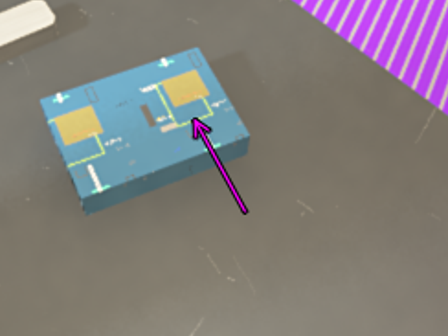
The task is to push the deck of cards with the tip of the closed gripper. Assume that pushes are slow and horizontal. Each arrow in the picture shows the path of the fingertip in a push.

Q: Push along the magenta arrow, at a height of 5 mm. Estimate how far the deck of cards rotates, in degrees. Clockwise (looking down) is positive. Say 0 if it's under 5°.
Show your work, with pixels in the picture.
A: The push goes from (245, 211) to (195, 120).
In the picture, it goes mostly up.
The center of mass is at (144, 127). Projected to the push's height, it's at (145, 131).
The push's line passes right of the center of mass.
Pushing up, right of the center of mass, turns it counterclockwise.
Answer: -27
